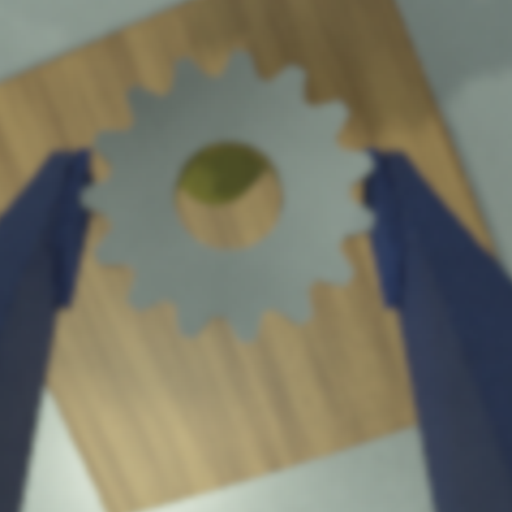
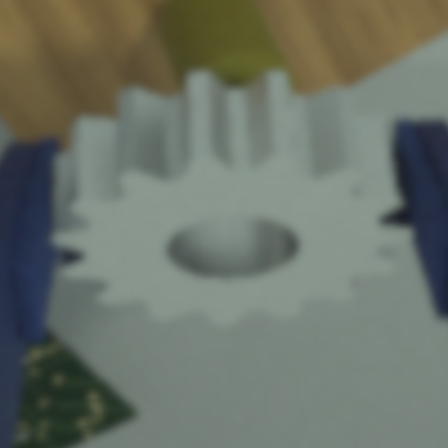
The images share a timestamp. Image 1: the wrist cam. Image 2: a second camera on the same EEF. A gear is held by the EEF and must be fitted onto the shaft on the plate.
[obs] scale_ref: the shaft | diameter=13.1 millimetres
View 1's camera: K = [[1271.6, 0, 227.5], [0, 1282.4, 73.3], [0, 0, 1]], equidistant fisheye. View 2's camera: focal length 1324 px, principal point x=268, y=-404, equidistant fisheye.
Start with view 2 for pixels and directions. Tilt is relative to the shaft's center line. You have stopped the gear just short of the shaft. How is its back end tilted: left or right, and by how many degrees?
Left, 15°
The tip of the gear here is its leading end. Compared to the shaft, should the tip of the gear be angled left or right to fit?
Left.
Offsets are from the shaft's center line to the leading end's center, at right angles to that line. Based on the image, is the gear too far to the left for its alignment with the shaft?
Yes
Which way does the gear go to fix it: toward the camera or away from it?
Away from the camera, 3.9 mm.
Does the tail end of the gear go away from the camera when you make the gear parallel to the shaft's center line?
No
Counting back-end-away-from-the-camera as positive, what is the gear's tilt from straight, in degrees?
15 degrees
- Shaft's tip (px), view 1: x=211, y=163
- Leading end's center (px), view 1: x=229, y=203
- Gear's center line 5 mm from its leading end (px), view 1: x=229, y=199
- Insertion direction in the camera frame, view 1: [0.20, -0.11, 0.97]
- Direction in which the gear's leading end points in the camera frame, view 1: [0.00, 0.20, 0.98]
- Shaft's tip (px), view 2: x=245, y=106
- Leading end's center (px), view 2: x=228, y=170
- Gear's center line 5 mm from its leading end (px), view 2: x=230, y=209
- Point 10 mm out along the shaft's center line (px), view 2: x=268, y=157
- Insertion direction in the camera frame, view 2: [-0.26, -0.25, 0.93]
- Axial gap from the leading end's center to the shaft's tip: 14.0 mm
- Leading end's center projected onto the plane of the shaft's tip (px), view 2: x=199, y=96
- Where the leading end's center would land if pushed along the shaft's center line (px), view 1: x=248, y=182
